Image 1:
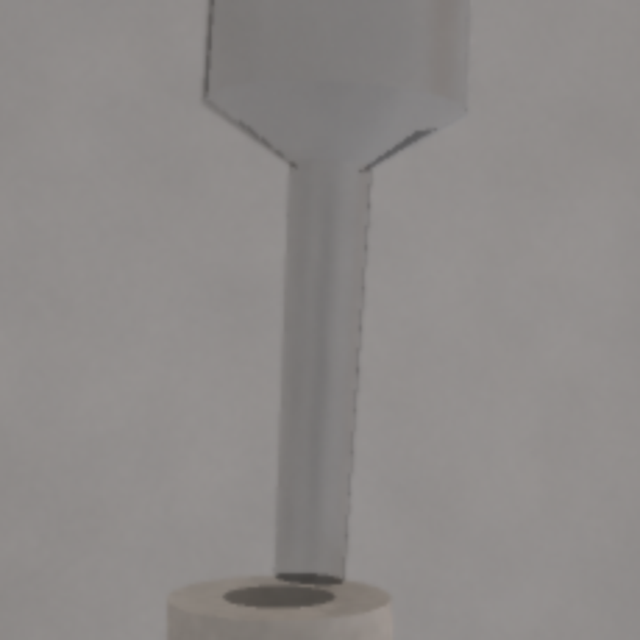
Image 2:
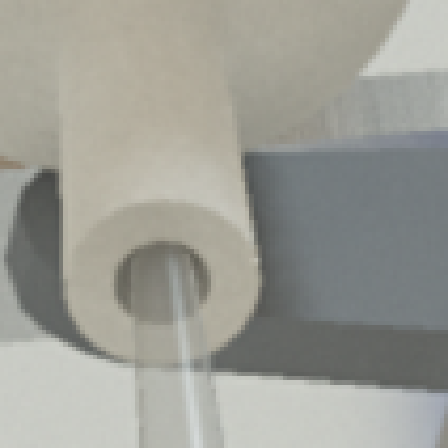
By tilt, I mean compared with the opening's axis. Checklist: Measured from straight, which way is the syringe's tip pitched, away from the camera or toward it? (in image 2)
The tip is pitched 4° away from the camera.
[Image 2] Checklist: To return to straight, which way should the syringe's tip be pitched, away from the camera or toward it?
The tip should be pitched 4° toward the camera.
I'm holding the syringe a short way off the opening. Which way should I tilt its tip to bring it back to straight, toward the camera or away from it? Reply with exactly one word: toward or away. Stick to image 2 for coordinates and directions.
toward
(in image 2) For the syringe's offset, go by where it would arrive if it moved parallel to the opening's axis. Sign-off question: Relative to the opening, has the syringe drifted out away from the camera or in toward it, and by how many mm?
In toward the camera, 1.6 mm
